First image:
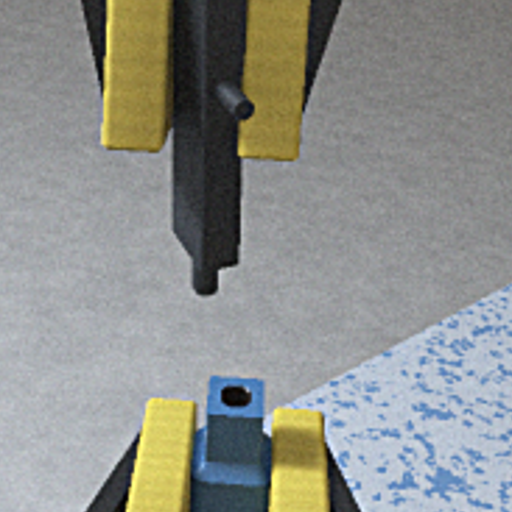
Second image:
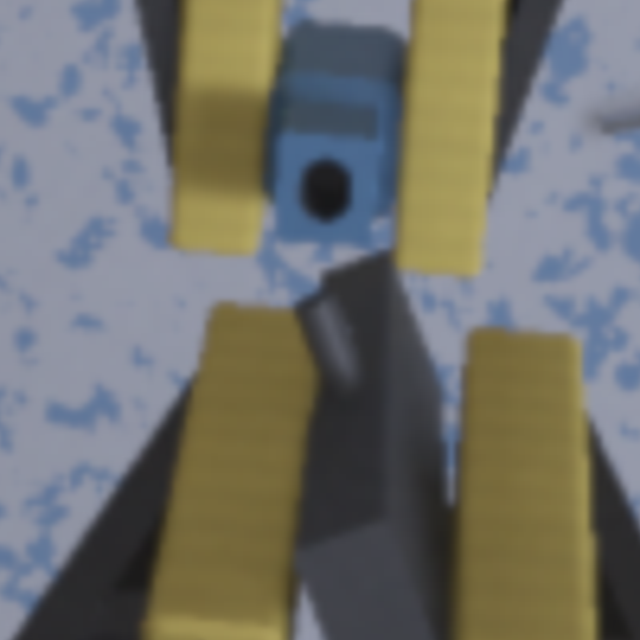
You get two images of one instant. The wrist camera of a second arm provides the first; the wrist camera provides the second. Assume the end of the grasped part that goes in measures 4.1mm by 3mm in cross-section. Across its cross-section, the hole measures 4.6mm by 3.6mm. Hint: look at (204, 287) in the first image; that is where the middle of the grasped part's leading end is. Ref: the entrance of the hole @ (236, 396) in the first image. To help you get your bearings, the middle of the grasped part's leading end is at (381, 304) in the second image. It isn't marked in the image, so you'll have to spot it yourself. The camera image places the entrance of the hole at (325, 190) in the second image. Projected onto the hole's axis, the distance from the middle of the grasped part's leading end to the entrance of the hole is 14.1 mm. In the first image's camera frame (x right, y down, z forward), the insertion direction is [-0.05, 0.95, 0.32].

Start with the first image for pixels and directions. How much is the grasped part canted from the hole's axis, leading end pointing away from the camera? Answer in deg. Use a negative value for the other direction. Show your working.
If it were straight, the grasped part would be seen about 60° from end-on
It's seen about 55° from end-on
Its rear end leans 60 - 55 = 5° towards the camera, so its leading end points away from the camera
Answer: 5
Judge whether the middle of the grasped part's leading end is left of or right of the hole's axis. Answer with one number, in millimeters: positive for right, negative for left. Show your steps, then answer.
Leading end at (204, 287), hole at (236, 396)
Gap along the axis ≈ 14.1 mm
Pushed straight in, it lands at (199, 383)
Its miss has a component of 37.2 px left
Scale that way ≈ 7.79 px/mm
Offset = 37.2 / 7.79 = 4.8 mm
Answer: -4.8
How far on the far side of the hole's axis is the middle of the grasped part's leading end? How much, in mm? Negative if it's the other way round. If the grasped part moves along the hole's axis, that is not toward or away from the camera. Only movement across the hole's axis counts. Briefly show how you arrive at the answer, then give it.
The first image: leading end at (204, 287), hole at (236, 396)
The second image: leading end at (381, 304), hole at (325, 190)
Let g be the gap along the axis, d the offset away from the first image's camera, and s the offset to the right in the first image
s ≈ -4.8 mm
In the first image it looks 12.8 mm out along the axis: 0.82 g + 0.57 d + 0.01 s = 12.8
In the second image it looks 6.7 mm out along the axis: 0.36 g + 0.93 d + 0.09 s = 6.7
Solving: g = 14.1 mm, d = 2.2 mm
Answer: 2.2
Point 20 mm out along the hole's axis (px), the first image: (245, 256)
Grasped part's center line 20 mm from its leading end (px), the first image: (206, 147)
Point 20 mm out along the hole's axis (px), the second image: (307, 303)
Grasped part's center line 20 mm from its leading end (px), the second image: (380, 412)
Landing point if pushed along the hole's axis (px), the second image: (389, 224)
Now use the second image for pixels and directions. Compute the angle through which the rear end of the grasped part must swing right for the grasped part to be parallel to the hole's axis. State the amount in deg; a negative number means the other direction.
-1
